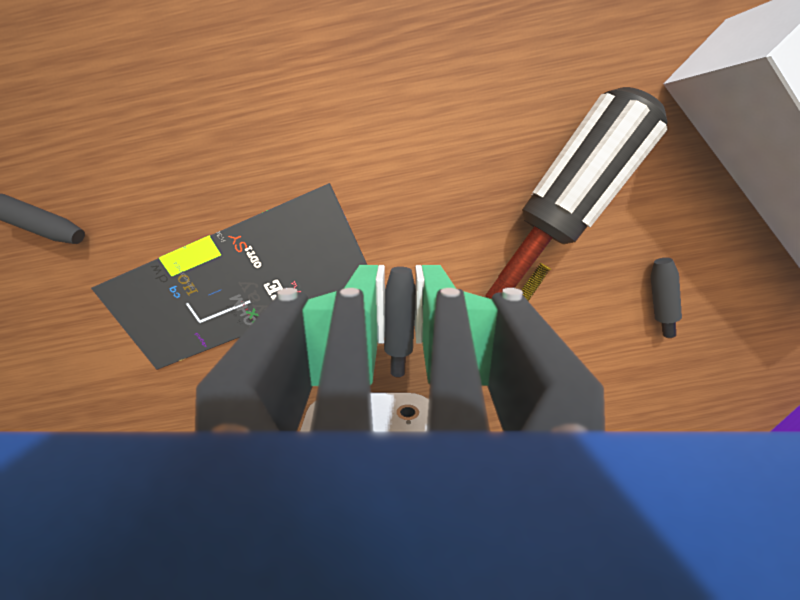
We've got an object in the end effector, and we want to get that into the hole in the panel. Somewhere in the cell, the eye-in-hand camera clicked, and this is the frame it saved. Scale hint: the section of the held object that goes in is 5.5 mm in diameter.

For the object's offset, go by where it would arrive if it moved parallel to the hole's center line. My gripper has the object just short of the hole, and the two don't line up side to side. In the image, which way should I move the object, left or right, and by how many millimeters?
Right, 3.9 mm

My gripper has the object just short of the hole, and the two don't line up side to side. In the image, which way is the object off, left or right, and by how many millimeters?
Left, 3.9 mm

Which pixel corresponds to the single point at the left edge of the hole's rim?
x=400, y=412

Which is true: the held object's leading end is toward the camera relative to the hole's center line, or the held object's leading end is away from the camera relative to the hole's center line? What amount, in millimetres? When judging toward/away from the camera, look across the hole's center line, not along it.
0.2 mm toward

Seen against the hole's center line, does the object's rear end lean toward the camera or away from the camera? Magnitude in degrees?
2 degrees toward

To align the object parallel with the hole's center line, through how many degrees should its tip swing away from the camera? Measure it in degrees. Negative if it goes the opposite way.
-2

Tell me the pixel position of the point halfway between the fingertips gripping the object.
x=399, y=295

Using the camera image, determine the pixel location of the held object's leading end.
x=397, y=374

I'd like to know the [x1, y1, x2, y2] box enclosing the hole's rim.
[400, 406, 415, 417]

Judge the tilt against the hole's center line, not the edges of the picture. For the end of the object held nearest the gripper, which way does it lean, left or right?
right

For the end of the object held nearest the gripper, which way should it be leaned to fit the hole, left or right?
left

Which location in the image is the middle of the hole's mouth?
x=407, y=412

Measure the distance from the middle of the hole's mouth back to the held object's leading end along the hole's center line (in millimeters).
17.6
